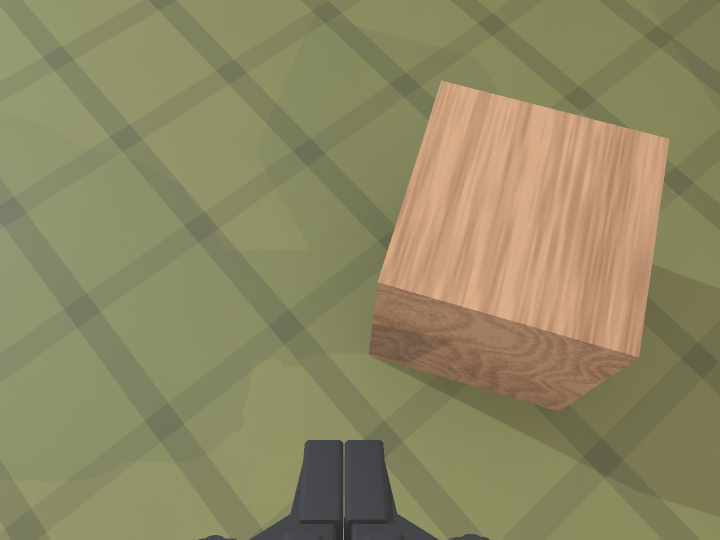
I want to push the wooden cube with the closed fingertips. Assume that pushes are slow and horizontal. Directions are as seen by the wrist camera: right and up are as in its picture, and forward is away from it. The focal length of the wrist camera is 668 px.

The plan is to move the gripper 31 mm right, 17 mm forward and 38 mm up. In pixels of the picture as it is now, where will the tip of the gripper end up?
[474, 290]

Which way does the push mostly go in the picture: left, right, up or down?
up

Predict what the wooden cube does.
It slides along with almost no turn.
